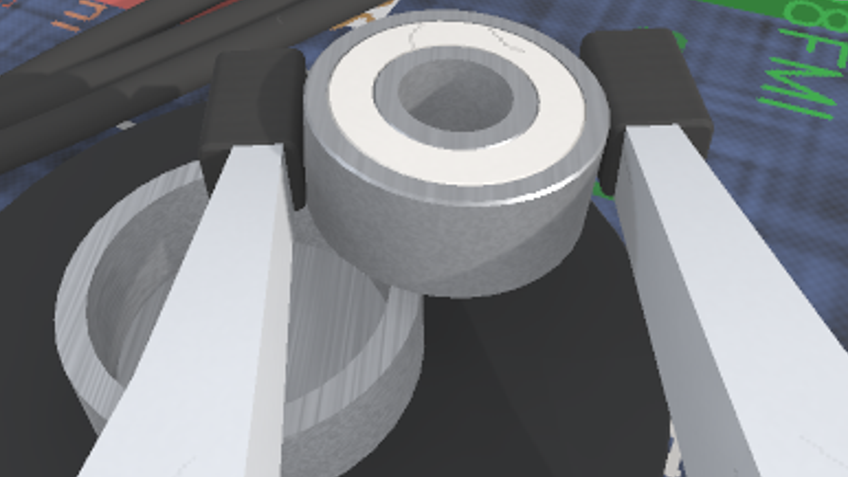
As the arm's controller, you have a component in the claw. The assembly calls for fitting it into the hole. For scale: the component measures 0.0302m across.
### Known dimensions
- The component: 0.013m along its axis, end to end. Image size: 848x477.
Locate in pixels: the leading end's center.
(444, 185)

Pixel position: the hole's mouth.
(239, 277)

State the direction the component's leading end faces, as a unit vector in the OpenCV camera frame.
[-0.02, 0.77, 0.64]

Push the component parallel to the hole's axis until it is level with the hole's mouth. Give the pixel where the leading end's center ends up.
(444, 194)

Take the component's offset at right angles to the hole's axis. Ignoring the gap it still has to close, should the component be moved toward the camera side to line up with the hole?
Yes

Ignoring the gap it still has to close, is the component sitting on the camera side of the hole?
No

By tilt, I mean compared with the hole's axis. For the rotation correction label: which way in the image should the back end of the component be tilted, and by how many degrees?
Left, 5°

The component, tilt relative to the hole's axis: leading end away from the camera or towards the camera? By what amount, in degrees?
1° towards

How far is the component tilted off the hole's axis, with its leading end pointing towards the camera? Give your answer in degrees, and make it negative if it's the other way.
1
